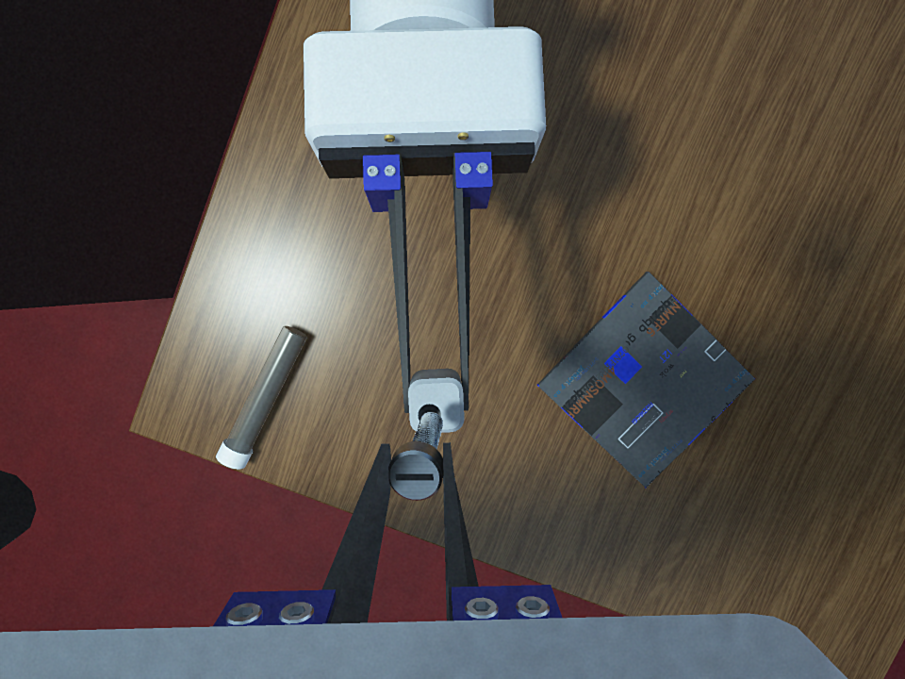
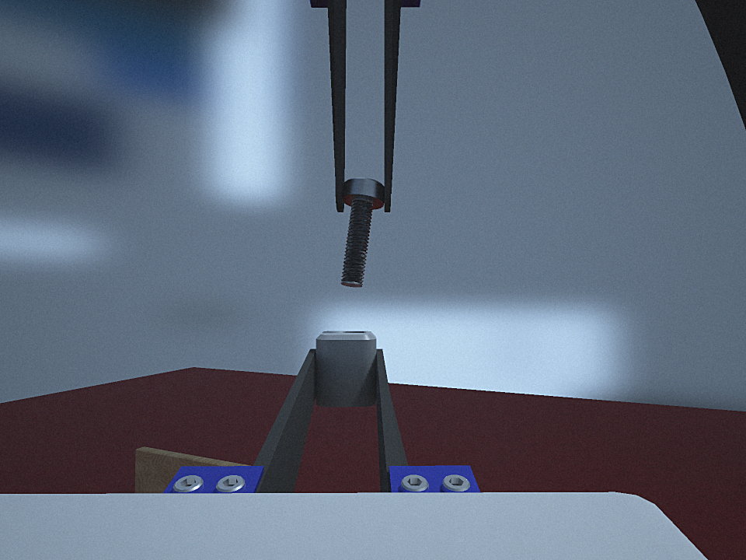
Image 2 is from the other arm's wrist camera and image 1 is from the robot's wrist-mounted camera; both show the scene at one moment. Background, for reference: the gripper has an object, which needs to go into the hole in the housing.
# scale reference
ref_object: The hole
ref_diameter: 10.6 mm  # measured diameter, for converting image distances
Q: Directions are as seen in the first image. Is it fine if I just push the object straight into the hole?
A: Not yet. Tilt the object's rear end 7 deg to the right and 9 deg toward the top of the picture, pivoting on its tip. Move the object 1.2 mm to the left and 1.9 mm toward the bottom of the picture. Then guide it straight in.

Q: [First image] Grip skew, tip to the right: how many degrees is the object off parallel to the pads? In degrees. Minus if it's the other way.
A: 7
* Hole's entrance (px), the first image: [429, 415]
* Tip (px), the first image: [431, 422]
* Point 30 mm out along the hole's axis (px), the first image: [428, 433]
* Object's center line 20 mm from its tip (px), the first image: [425, 443]
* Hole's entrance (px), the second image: [354, 332]
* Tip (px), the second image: [351, 285]
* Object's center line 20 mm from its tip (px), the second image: [357, 240]
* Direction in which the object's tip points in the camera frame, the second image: [-0.12, 0.98, -0.17]
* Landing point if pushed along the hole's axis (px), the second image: [351, 332]
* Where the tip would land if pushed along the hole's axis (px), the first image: [432, 411]

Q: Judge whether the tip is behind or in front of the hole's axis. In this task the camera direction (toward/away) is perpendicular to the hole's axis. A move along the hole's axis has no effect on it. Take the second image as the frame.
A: In front

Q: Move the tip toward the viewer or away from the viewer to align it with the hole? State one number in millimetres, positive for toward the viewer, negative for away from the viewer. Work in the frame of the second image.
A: -1.9
